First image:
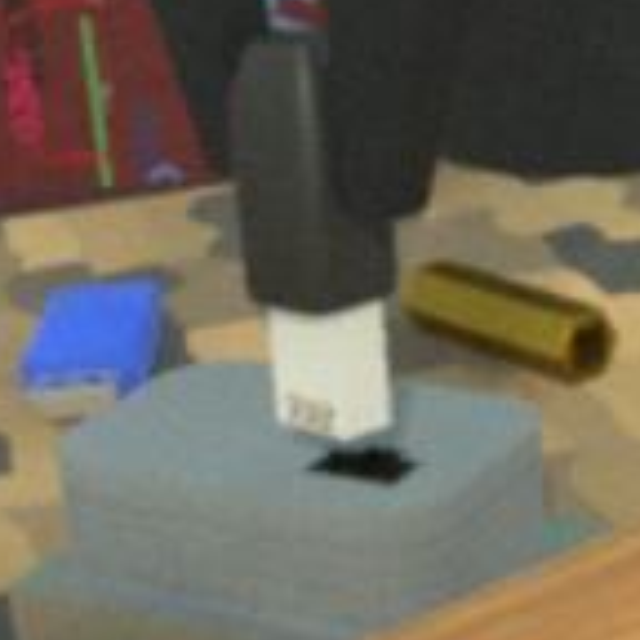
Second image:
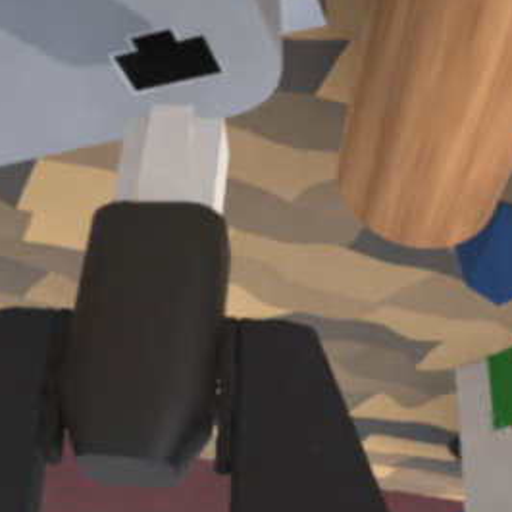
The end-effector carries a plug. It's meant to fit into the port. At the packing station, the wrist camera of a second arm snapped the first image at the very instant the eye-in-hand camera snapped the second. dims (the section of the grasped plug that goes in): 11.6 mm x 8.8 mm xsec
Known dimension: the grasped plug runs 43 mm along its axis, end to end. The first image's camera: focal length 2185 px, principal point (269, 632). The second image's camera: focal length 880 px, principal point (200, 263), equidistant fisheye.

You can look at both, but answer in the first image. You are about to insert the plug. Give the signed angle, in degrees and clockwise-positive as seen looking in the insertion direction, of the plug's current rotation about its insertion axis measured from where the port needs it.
+15°

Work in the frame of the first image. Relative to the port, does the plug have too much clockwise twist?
Yes.

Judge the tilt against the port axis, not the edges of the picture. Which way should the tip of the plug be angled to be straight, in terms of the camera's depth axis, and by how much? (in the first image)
Away from the camera, 3°

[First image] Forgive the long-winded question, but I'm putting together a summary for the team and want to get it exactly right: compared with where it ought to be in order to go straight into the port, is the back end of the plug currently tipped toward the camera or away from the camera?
Away

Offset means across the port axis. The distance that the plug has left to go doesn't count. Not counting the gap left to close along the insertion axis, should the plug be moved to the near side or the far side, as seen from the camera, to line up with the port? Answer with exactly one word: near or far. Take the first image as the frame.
far

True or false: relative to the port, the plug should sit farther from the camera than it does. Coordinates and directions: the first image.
True

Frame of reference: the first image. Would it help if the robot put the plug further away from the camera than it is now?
Yes

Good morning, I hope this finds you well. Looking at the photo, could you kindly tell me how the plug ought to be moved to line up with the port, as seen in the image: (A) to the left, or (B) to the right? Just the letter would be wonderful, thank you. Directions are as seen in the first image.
B

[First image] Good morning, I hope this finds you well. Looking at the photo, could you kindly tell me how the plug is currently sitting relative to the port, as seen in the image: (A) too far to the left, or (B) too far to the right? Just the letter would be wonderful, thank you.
A
